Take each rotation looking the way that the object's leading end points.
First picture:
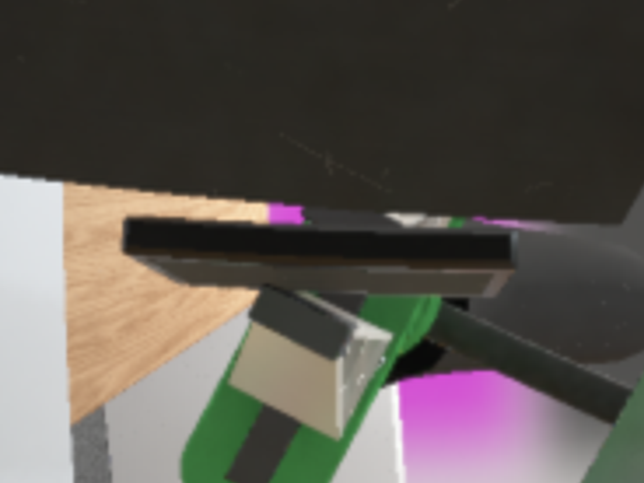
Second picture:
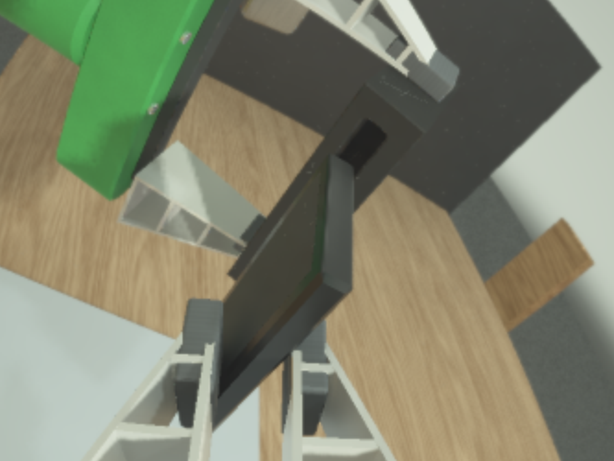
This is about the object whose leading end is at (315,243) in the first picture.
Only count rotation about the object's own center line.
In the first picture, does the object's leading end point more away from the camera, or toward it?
toward
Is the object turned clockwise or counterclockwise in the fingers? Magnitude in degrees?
24.8° clockwise
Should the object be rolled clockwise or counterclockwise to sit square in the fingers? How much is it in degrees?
24.8° counterclockwise
